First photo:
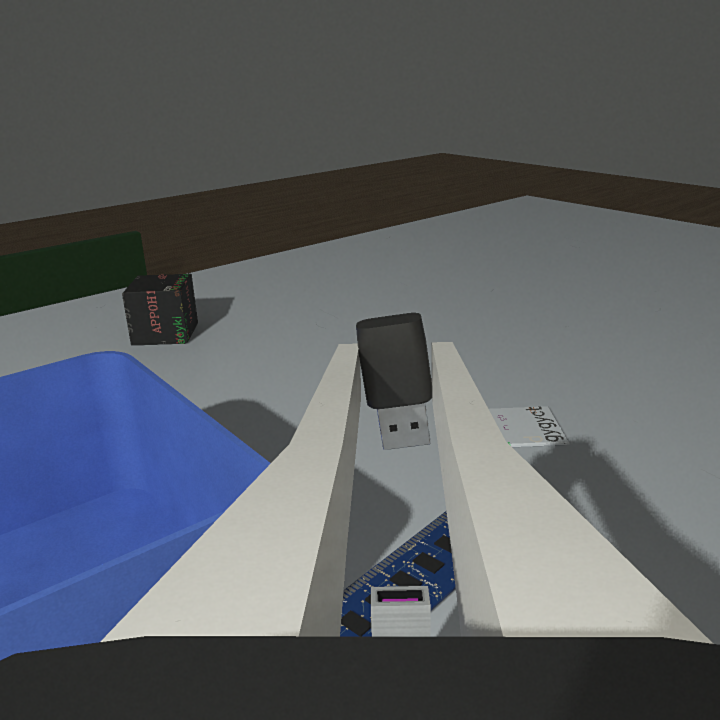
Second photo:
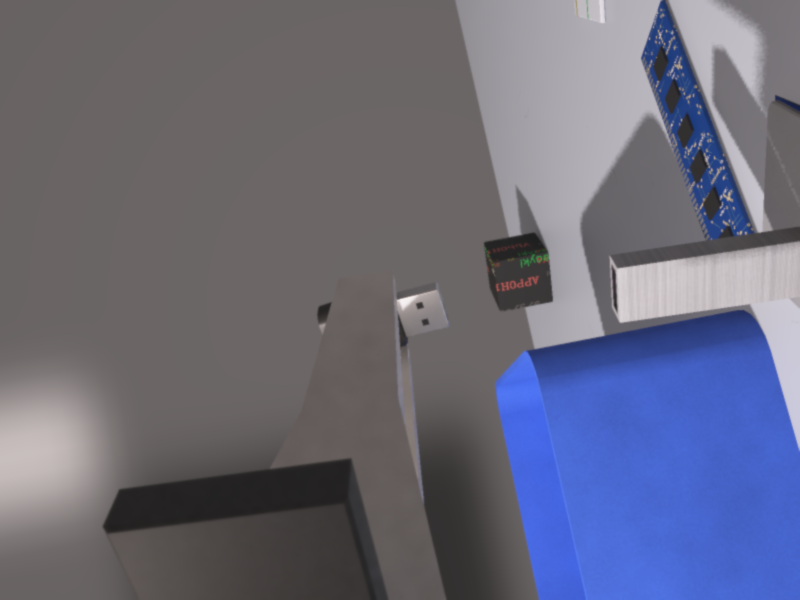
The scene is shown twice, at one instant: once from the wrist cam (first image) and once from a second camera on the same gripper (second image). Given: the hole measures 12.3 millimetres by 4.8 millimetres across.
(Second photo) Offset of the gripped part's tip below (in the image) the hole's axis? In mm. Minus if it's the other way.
-2.6

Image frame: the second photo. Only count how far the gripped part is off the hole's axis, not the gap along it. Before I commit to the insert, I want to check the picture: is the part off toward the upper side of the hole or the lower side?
It's off toward the upper side in the picture.

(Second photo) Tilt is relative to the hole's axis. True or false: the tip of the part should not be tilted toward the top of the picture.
True

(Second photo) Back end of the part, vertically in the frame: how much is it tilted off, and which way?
5.8°, down

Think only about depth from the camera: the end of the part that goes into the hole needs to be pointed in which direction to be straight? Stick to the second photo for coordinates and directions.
Away from the camera

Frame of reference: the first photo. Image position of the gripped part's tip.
[406, 443]

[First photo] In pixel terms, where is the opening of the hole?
[399, 595]

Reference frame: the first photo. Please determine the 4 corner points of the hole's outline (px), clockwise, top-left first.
[377, 590], [421, 589], [423, 601], [377, 601]

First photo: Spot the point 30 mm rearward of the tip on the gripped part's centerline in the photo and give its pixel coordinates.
[390, 330]

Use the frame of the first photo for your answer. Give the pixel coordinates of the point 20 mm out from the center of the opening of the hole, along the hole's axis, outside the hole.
[398, 531]

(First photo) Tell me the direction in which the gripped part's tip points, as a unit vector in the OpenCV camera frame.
[0.15, 0.94, 0.30]

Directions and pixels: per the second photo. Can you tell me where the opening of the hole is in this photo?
[614, 288]

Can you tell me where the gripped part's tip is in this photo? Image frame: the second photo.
[443, 304]

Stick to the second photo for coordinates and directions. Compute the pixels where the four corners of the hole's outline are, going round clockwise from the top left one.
[611, 263], [615, 271], [617, 313], [613, 305]

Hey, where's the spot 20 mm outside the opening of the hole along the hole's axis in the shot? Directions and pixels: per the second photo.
[537, 300]

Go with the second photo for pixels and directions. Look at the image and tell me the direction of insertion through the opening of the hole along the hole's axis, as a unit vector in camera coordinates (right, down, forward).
[0.99, -0.15, -0.08]

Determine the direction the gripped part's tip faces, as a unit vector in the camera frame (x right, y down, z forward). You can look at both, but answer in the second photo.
[0.96, -0.25, -0.15]

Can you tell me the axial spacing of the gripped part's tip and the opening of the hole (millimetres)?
44.7 mm

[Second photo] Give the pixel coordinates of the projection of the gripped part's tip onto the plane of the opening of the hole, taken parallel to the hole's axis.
[613, 279]

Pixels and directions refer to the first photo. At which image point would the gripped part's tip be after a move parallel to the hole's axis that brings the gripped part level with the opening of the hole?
[408, 593]
